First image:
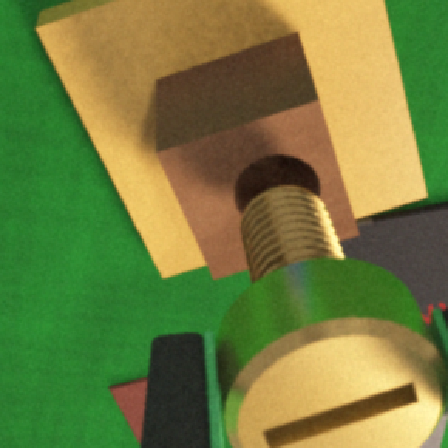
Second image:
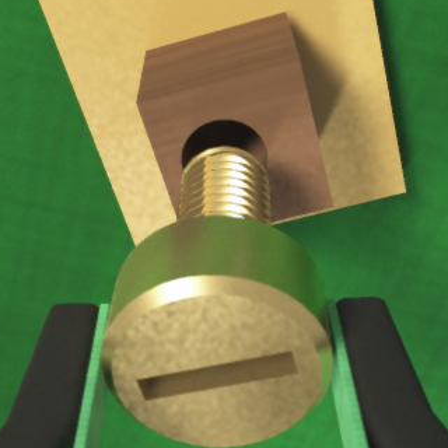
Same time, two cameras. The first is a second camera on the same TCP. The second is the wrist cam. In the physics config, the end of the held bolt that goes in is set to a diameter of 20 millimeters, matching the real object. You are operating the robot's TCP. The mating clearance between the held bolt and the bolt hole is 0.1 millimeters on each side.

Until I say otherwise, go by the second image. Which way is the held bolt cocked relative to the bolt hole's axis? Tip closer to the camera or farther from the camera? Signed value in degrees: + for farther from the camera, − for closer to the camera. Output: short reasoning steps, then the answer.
If it were straight, the held bolt would be seen about 27° from end-on
It's seen about 31° from end-on
Its rear end leans 31 - 27 = 4° farther from the camera, so its tip points closer to the camera
So: -4

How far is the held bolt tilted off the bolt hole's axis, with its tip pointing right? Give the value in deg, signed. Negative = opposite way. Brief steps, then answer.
Tip at [225, 183]
50 mm back along its center line: [218, 332]
If it were straight, that would be at [231, 318]
The difference has a component of 13.6 px left
At about 5.83 px/mm, that's 13.6 / 5.83 = 2.3 mm
Its rear end leans asin(2.3 / 50) = 3° that way, so its tip points right
So: +3
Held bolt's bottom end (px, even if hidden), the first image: [283, 222]
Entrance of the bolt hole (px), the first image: [277, 192]
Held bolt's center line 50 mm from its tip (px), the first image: [327, 373]
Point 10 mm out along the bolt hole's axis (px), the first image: [282, 217]
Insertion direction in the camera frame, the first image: [-0.10, -0.64, 0.76]
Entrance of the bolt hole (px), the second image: [224, 159]
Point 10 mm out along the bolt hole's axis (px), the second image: [225, 179]
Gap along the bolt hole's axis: 12.2 mm
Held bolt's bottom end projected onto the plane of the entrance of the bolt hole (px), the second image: [224, 159]
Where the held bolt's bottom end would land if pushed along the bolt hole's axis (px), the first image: [277, 192]
